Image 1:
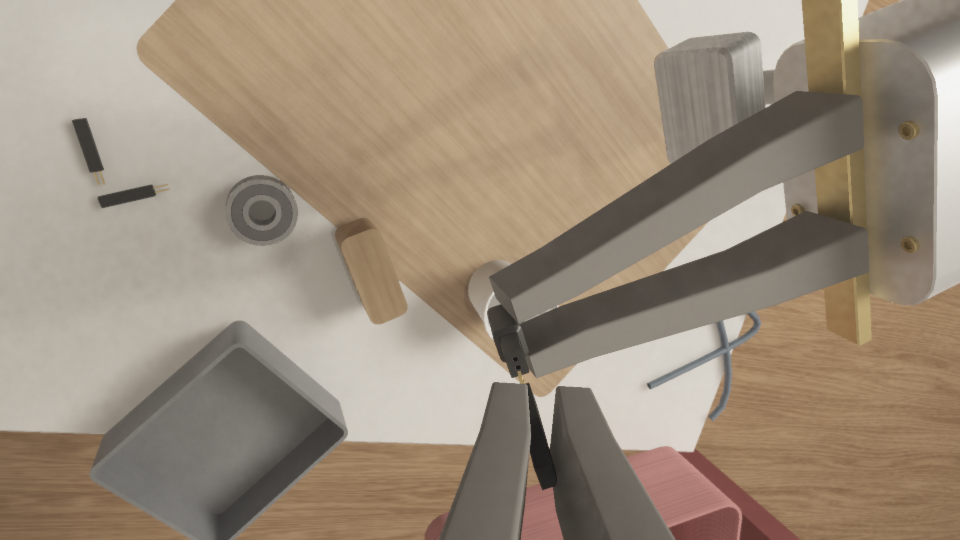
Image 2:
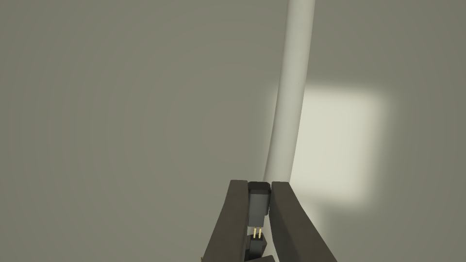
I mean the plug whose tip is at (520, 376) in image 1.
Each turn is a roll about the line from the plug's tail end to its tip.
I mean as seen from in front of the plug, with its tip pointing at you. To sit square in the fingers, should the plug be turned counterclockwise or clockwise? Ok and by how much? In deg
Counterclockwise, 21°
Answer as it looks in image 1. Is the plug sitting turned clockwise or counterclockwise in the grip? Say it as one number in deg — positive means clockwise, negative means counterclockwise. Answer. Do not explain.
-21
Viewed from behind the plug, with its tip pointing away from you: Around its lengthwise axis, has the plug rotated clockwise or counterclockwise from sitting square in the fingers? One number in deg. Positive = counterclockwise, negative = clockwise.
21
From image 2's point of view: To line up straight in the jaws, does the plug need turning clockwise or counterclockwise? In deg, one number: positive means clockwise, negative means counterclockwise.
-21
